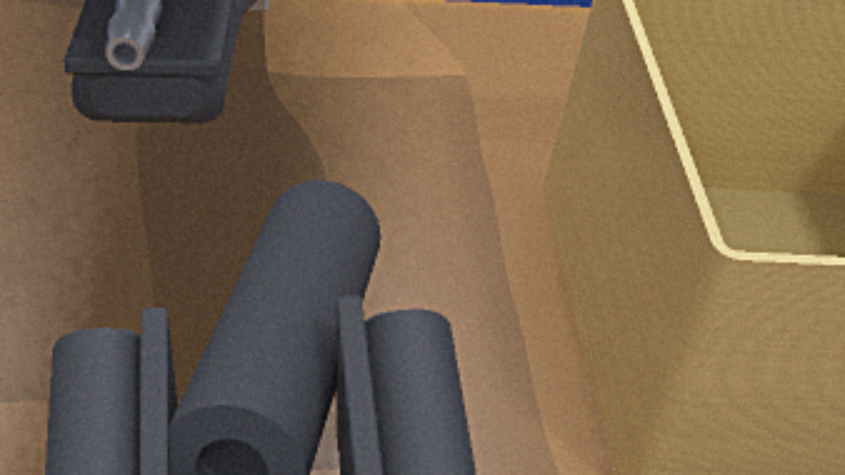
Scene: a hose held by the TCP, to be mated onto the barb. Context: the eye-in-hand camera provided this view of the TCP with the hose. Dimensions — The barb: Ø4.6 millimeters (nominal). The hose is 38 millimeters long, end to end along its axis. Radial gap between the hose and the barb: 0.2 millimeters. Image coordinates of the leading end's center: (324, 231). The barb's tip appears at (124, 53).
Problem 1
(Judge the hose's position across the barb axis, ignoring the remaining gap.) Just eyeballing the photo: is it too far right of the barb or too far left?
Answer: It's too far right.
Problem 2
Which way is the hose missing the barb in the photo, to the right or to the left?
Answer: It's missing it to the right.
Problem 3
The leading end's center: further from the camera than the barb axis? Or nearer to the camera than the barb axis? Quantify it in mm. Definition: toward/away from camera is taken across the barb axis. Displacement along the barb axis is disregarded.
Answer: 3 mm further
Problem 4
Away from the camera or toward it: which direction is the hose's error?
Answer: Away from the camera.
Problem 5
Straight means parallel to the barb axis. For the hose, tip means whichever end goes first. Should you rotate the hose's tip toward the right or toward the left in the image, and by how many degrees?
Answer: Toward the left, 9°
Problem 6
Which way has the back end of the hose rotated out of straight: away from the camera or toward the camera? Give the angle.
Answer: Toward the camera, 8°
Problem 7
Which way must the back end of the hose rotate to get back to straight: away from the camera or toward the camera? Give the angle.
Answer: Away from the camera, 8°
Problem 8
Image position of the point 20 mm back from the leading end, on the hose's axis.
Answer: (282, 340)
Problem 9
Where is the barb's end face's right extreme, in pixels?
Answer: (143, 57)
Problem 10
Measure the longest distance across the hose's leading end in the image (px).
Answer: 115
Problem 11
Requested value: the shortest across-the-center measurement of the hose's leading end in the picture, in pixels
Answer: 102
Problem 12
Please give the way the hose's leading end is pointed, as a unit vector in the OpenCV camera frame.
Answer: [0.12, -0.43, 0.89]
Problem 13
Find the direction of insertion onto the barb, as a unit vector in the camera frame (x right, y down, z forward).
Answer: [0.01, -0.58, 0.81]
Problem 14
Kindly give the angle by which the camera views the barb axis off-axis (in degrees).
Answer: 30
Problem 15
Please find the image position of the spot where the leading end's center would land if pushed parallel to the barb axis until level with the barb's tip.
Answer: (331, 123)
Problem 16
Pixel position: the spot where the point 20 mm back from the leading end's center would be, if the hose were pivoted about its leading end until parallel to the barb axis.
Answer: (313, 377)
